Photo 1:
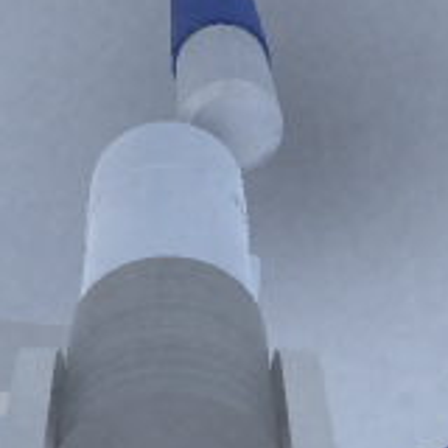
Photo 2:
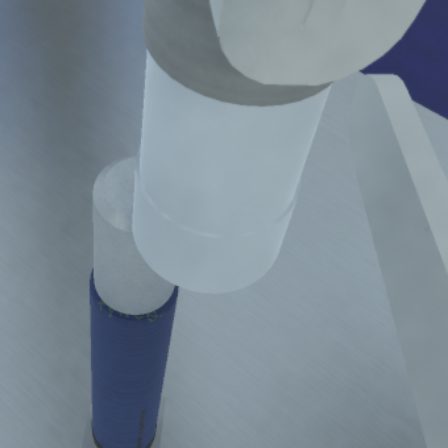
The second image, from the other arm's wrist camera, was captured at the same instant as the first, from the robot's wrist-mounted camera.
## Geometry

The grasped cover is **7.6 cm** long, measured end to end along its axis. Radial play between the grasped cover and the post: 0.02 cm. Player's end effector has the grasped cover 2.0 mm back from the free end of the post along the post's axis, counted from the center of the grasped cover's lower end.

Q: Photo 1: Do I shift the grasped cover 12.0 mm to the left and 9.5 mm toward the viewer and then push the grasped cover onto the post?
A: Not yet. That move goes the wrong way. Shift the grasped cover 12.0 mm to the right and 9.5 mm toward the viewer. Then guide it straight on.
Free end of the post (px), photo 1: [231, 132]
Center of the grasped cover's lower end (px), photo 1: [166, 189]
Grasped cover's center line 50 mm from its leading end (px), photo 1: [167, 356]
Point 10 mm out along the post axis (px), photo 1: [235, 155]
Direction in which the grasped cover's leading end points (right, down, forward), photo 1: [0.00, -0.62, 0.79]
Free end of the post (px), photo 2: [141, 186]
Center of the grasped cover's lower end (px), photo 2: [206, 226]
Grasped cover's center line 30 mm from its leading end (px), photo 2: [228, 114]
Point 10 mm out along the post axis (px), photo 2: [143, 153]
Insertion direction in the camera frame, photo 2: [-0.05, 0.68, 0.73]
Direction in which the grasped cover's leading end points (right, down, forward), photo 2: [-0.05, 0.68, 0.73]
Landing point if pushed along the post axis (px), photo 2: [205, 232]
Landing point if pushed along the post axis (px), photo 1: [166, 184]

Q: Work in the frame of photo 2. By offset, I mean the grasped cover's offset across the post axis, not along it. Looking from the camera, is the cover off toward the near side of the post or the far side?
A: Near side
